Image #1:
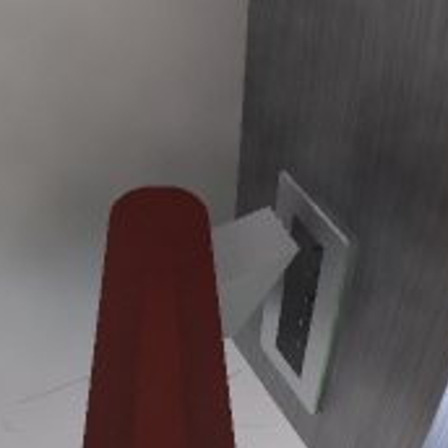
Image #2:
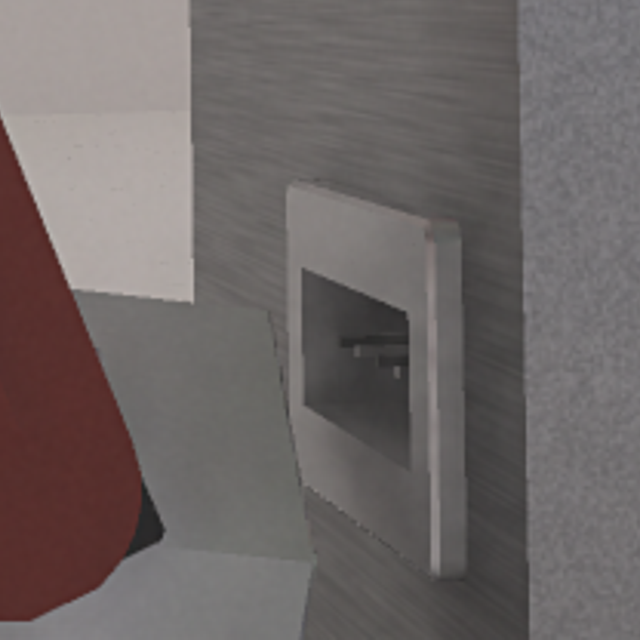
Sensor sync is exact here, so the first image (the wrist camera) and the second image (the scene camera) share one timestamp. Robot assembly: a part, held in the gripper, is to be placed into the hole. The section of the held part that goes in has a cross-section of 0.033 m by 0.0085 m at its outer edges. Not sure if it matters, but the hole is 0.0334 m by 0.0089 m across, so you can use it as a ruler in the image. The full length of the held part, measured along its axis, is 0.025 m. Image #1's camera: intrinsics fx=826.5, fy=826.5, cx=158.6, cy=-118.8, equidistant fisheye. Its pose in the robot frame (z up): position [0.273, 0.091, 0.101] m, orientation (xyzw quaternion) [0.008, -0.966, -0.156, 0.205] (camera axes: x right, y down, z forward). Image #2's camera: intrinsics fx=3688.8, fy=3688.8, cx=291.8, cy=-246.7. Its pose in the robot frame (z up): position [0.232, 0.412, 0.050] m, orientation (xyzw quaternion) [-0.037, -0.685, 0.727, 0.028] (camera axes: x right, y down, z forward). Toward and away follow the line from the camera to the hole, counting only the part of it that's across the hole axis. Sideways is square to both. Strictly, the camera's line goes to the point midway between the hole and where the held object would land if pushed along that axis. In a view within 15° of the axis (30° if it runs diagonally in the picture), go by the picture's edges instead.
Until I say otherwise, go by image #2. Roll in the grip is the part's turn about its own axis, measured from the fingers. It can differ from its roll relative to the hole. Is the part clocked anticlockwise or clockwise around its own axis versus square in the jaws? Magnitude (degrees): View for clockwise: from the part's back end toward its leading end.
Clockwise, 20.2°
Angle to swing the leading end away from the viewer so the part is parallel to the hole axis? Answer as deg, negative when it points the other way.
1.7
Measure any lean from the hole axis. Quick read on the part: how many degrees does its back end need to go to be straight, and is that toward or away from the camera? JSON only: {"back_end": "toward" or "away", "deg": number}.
{"back_end": "toward", "deg": 1.7}
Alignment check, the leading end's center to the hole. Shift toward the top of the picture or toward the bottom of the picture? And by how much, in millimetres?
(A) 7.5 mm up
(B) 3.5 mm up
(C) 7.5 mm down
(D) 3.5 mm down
A
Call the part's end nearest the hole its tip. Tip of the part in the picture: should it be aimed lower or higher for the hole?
higher
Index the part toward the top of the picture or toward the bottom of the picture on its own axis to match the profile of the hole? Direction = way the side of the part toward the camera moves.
Up
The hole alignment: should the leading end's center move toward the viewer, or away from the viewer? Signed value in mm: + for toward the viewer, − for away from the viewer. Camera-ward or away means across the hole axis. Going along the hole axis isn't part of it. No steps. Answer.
2.2
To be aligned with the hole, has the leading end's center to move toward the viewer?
Yes
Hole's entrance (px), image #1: [297, 302]
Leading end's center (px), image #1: [252, 275]
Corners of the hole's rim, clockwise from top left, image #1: [293, 213], [324, 248], [300, 380], [275, 346]
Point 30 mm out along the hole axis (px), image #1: [123, 362]
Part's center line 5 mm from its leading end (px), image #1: [228, 286]
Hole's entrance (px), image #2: [351, 362]
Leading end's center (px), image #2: [282, 492]
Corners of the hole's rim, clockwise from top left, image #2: [300, 266], [408, 312], [411, 472], [303, 404]
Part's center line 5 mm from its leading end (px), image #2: [200, 483]
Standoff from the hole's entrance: 4.1 mm
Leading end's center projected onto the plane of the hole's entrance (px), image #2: [349, 489]
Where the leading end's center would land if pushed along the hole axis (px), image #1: [274, 267]
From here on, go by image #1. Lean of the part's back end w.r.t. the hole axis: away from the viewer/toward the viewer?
Toward
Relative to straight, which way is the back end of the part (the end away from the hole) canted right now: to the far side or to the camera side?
Camera side
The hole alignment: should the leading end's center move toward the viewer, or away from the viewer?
Toward
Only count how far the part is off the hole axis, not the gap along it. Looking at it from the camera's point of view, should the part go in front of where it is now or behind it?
front
